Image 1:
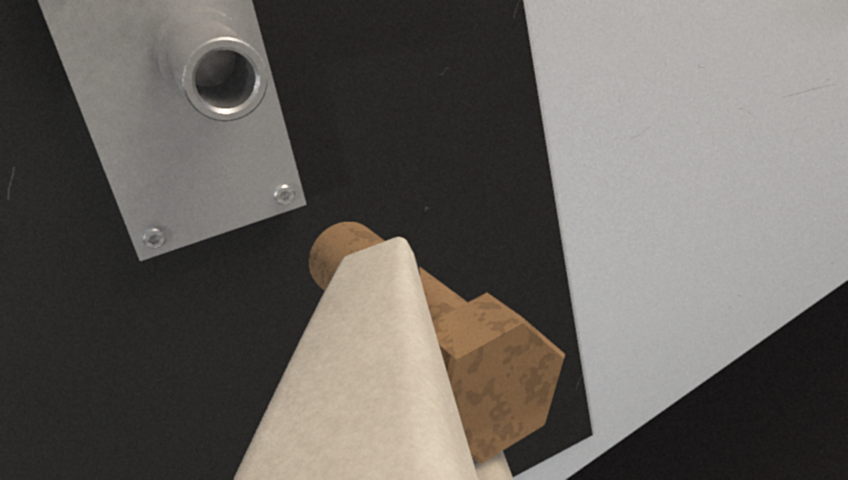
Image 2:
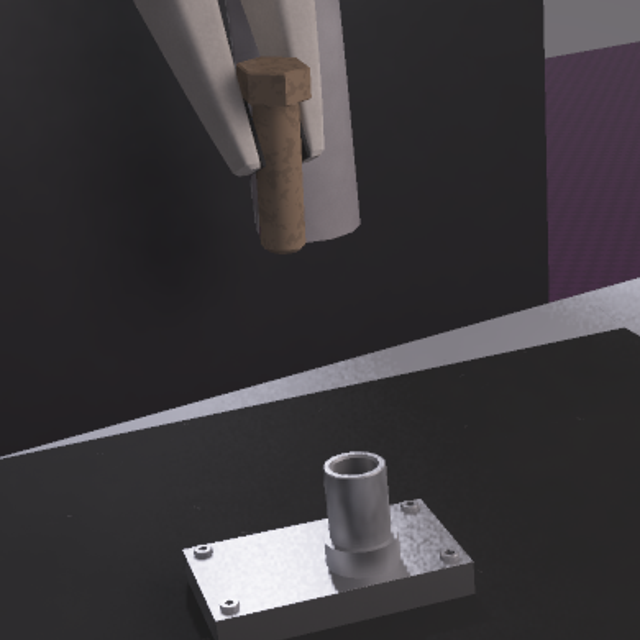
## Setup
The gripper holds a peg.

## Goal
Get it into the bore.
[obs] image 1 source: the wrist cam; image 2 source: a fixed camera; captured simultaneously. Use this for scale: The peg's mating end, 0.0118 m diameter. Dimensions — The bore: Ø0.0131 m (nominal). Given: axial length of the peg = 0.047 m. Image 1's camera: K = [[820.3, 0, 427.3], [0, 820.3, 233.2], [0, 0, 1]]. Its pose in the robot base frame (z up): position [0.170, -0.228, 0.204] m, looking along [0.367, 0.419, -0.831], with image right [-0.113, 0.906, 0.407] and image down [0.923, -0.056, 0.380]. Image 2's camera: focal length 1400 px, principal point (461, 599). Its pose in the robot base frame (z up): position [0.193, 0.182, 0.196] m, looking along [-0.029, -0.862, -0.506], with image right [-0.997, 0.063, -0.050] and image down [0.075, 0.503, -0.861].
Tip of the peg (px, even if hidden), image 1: (340, 253)
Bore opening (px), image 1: (226, 80)
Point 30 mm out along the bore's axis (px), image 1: (258, 116)
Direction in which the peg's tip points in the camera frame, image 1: [-0.48, -0.32, 0.82]
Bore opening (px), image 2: (354, 464)
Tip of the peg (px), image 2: (283, 248)
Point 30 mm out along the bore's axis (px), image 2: (344, 367)
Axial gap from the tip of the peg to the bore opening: 0.0662 m
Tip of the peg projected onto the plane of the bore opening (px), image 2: (309, 474)
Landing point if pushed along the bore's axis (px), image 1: (247, 136)
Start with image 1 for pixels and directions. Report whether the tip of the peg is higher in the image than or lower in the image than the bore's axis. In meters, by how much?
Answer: Lower, 0.0132 m
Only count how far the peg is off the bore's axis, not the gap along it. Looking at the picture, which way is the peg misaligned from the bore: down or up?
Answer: Down
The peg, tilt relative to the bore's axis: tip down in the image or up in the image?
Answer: Down
